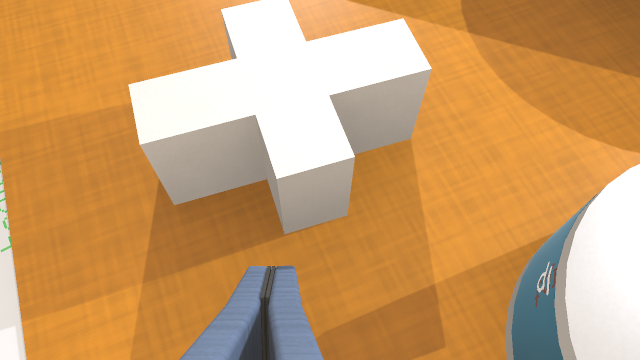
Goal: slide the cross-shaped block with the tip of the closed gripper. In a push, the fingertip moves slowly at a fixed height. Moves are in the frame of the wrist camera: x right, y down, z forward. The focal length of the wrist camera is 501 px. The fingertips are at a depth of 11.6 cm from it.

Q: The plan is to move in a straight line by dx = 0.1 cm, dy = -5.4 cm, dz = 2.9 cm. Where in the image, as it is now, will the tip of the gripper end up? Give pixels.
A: [287, 100]

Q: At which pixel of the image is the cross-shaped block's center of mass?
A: [285, 114]

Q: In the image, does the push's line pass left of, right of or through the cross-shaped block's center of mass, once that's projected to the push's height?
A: Through it

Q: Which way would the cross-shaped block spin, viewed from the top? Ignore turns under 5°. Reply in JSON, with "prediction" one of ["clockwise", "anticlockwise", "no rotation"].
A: {"prediction": "no rotation"}

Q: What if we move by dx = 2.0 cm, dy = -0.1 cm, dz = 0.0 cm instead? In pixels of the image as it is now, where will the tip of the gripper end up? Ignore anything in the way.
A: [356, 308]
